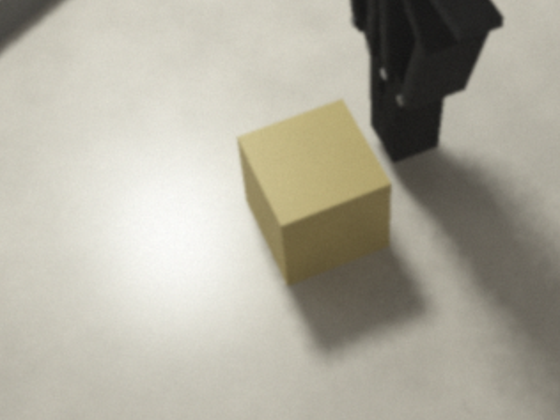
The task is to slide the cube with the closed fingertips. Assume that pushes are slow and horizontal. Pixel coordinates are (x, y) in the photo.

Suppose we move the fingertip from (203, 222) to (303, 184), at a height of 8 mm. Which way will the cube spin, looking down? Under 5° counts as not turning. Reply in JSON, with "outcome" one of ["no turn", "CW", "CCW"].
{"outcome": "CW"}
